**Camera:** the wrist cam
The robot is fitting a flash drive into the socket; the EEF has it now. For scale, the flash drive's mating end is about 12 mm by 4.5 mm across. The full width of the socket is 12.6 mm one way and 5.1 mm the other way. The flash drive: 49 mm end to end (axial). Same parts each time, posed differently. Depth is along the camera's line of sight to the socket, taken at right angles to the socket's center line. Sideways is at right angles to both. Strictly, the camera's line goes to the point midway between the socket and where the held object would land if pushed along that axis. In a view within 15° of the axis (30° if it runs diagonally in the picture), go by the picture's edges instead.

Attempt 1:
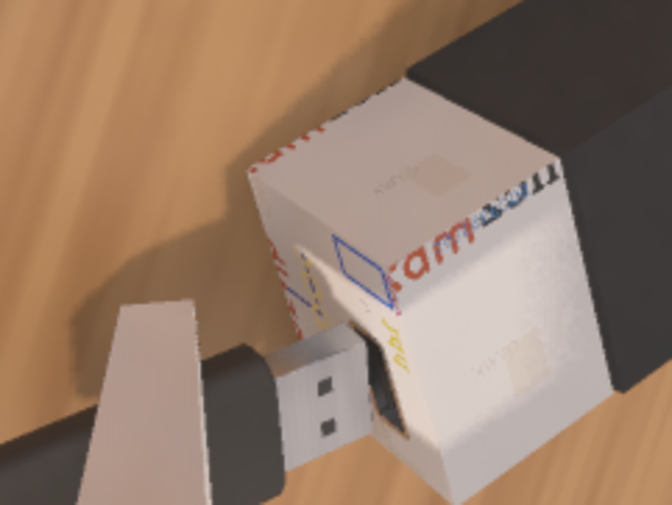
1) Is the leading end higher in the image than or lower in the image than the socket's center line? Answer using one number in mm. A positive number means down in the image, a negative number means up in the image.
-1

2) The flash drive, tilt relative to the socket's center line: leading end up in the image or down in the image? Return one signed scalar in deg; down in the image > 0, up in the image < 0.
9

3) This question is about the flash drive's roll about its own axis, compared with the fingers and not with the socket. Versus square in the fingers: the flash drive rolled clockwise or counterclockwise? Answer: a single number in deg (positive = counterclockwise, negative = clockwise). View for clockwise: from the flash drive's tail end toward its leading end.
0

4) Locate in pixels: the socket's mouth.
(379, 380)

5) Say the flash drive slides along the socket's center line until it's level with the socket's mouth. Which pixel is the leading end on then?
(374, 366)

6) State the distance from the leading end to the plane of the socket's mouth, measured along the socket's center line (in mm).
2 mm

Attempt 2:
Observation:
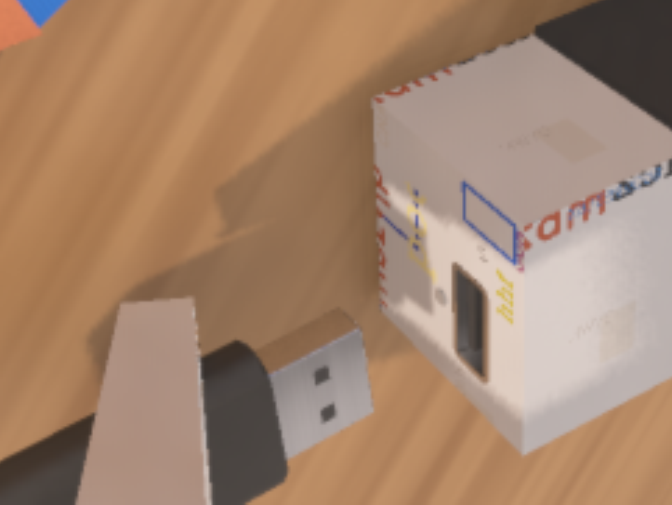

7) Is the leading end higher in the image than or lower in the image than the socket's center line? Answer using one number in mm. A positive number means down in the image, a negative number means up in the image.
-2

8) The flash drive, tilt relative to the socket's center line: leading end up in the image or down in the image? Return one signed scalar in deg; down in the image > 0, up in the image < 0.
-2

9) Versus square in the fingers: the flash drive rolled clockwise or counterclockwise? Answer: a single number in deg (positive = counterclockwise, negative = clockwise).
-3

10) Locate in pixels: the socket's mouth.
(470, 323)

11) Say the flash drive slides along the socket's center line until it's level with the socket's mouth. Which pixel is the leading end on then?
(468, 306)

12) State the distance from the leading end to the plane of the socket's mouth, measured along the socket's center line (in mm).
15 mm

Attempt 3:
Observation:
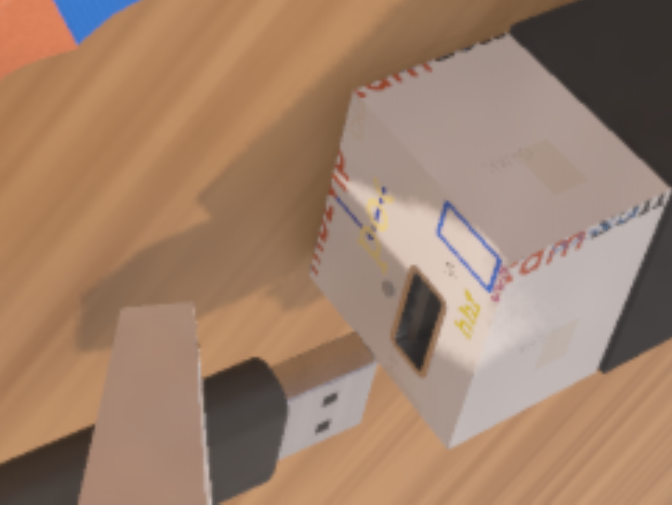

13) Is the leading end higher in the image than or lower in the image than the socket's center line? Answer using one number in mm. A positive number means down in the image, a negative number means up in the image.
3

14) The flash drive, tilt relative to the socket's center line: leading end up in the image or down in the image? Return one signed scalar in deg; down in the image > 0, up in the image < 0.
2

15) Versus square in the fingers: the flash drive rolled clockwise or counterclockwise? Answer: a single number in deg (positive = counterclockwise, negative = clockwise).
-23

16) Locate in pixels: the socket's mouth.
(417, 322)

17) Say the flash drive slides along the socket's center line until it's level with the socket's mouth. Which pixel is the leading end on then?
(432, 341)

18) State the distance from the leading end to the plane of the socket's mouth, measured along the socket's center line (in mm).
10 mm

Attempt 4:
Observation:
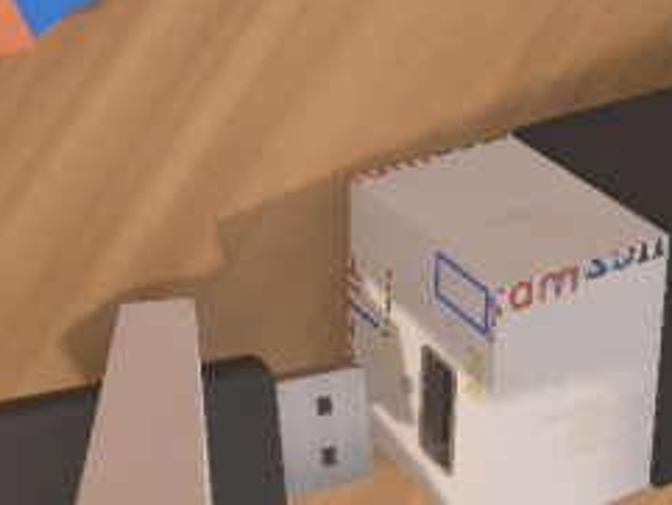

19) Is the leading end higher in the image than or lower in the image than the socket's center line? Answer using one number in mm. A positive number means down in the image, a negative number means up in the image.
-2

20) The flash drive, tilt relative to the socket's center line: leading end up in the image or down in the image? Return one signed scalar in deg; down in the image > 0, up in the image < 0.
5

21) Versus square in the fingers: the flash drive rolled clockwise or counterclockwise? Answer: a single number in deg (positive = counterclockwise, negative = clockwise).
23

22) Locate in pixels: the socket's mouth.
(437, 409)

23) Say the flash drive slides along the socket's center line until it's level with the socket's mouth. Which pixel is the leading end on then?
(424, 395)

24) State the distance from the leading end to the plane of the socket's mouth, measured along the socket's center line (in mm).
9 mm

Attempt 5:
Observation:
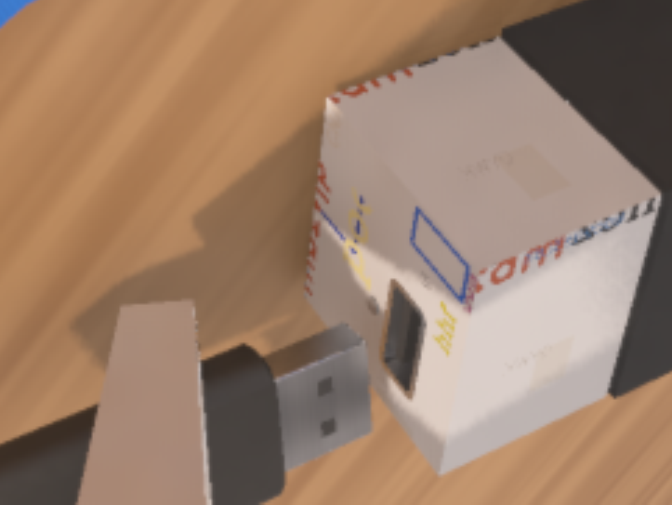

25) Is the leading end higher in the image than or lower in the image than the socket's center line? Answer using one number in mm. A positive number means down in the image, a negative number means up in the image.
2

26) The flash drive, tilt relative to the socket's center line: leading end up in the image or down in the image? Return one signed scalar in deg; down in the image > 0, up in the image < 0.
0

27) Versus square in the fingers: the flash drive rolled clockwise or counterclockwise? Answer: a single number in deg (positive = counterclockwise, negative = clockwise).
0

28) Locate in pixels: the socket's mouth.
(402, 339)

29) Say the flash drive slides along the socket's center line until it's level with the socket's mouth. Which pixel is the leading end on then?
(389, 363)

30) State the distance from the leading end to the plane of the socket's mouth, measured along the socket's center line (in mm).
4 mm

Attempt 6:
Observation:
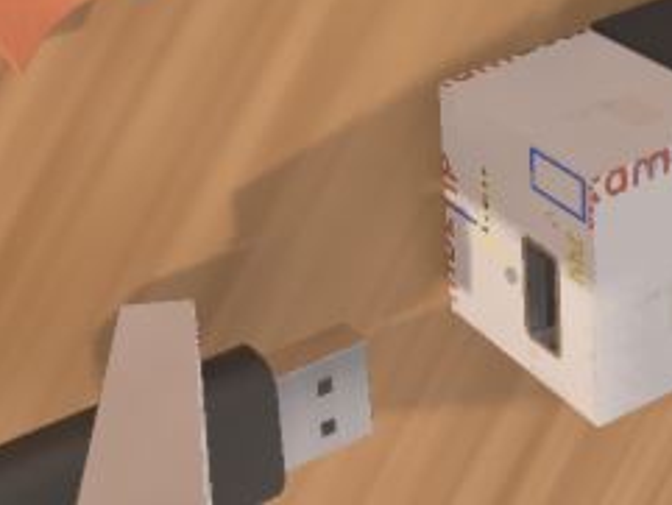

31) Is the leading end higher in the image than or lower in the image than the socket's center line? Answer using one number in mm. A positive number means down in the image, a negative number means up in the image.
0

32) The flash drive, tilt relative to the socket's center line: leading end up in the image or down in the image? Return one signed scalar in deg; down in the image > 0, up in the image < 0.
0

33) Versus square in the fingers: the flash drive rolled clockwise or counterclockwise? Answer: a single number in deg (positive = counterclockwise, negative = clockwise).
0

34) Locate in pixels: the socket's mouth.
(541, 296)

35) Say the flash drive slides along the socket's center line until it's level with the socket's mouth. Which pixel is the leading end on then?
(541, 296)

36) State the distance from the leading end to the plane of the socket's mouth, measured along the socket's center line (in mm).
25 mm

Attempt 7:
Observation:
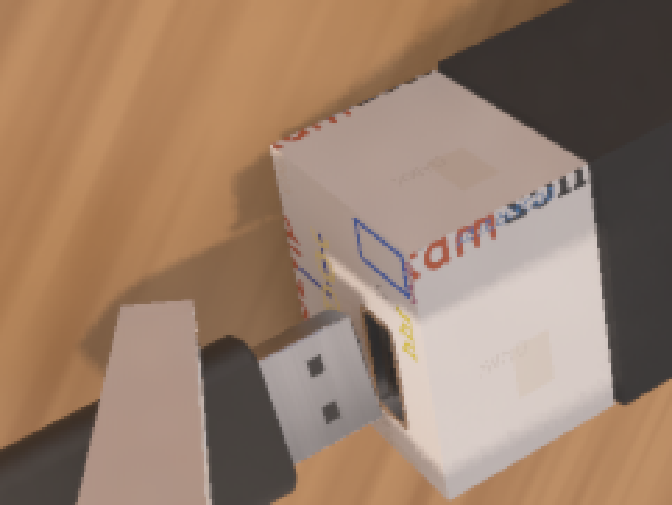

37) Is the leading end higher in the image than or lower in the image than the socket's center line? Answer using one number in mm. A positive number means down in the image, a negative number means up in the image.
-2

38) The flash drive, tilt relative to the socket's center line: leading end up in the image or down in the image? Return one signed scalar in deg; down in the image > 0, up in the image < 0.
0

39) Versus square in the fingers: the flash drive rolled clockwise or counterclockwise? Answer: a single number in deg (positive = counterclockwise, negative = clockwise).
19

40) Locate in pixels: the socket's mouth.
(384, 366)

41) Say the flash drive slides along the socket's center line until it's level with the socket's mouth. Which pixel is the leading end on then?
(380, 348)

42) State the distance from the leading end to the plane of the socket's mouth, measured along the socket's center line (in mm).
3 mm
